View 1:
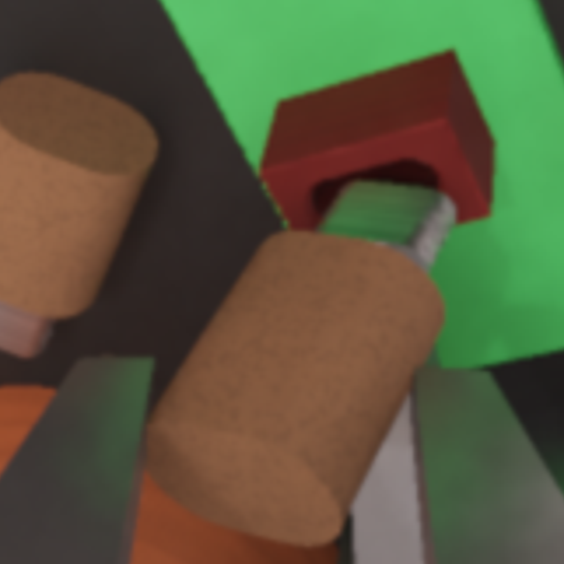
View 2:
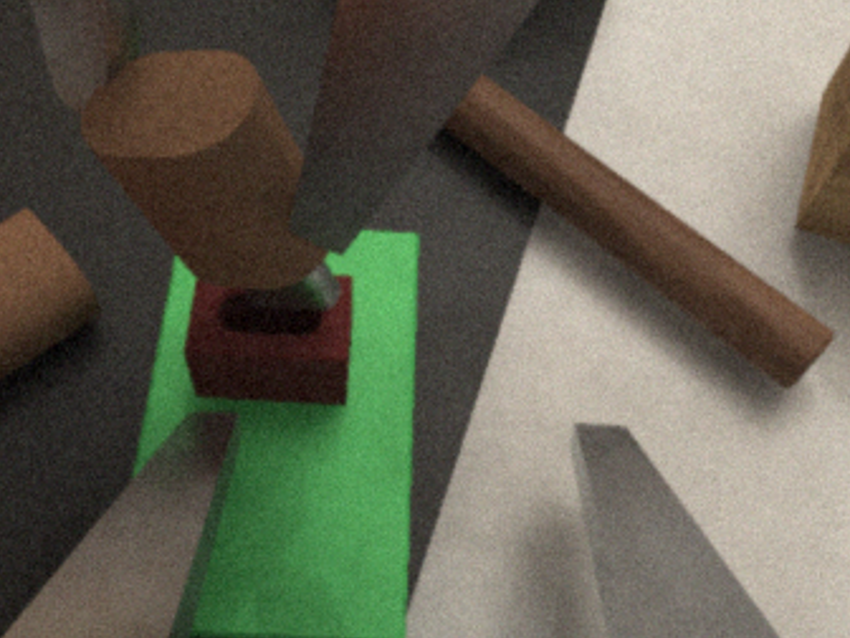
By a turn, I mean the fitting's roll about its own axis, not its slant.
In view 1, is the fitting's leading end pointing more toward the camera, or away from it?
Away
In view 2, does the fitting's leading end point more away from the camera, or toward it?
Away
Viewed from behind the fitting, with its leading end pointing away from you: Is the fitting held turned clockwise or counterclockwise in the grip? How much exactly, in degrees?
Counterclockwise, 17°
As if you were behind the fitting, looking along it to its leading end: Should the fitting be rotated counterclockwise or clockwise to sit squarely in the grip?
Clockwise
